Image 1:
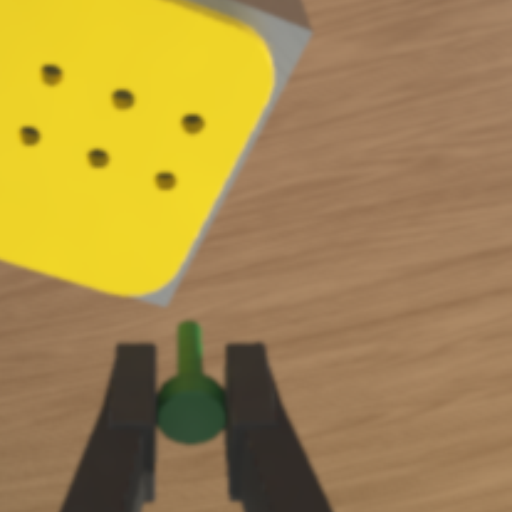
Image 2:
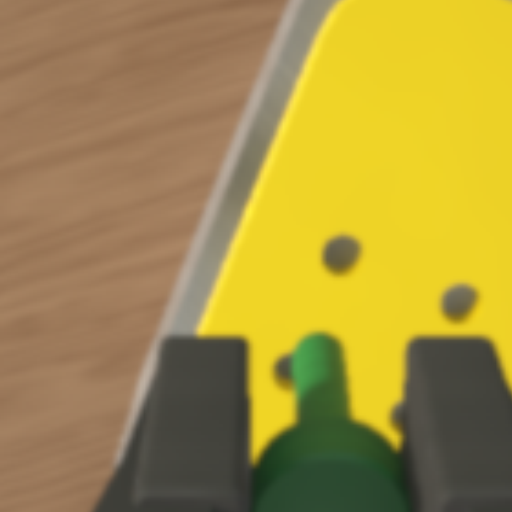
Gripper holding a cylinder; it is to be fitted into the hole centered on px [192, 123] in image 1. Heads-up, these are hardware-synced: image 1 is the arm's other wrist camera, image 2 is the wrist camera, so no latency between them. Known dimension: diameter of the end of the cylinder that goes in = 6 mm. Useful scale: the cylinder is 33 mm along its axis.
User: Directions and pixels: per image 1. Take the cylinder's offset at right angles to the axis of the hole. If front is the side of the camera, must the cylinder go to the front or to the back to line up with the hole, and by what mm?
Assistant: To the front, 21.6 mm.

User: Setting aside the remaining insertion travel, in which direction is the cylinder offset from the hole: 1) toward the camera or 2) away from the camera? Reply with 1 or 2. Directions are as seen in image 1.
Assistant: 2

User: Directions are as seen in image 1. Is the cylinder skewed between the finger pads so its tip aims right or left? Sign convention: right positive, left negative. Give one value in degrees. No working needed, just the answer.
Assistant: 0.0

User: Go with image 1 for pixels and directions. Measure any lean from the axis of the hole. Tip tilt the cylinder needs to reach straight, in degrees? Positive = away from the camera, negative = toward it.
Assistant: -10.0°

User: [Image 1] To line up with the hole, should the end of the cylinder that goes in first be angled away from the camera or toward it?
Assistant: toward

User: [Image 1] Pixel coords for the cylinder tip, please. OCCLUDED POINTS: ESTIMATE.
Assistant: x=188, y=330

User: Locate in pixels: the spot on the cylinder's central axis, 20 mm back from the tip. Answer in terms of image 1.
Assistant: x=190, y=380

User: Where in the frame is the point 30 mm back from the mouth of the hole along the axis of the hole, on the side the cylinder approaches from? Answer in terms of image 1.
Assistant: x=194, y=183

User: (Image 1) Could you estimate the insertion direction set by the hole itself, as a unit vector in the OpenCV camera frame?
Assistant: [0.00, -0.59, 0.81]

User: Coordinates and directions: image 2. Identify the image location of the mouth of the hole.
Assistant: x=292, y=372

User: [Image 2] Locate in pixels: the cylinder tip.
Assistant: x=319, y=355

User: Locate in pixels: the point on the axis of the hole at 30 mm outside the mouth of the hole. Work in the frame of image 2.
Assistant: x=297, y=438

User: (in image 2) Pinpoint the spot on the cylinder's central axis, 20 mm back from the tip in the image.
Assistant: x=325, y=447

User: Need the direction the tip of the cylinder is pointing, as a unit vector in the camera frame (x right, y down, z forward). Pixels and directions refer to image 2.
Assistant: [0.01, -0.49, 0.87]

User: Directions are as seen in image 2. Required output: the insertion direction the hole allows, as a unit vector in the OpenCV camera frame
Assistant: [0.00, -0.33, 0.94]

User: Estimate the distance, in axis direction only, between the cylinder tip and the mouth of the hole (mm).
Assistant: 60.7

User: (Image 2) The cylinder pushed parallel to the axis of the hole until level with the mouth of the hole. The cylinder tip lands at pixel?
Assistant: x=303, y=242

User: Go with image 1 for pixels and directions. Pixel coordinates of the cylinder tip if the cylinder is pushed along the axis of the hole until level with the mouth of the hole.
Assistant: x=186, y=187
